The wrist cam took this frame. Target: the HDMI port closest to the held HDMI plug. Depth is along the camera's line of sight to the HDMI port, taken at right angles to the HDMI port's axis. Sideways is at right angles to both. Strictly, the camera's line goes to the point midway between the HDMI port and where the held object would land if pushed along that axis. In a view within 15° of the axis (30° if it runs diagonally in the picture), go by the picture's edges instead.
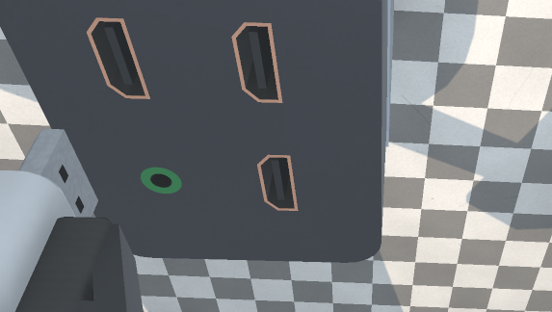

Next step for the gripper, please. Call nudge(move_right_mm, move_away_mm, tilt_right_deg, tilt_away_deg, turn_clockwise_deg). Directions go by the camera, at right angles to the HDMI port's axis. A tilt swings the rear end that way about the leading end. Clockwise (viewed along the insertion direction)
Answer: nudge(0.2, -0.2, 0, 0, 0)
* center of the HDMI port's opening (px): (117, 60)
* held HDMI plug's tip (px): (65, 165)
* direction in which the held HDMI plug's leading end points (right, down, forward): [0.01, -0.74, 0.67]
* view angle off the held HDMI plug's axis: 53 degrees
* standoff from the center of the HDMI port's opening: 22.4 mm
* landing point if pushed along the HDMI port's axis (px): (115, 60)
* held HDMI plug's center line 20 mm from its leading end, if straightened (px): (5, 293)
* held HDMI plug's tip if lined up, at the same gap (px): (67, 165)
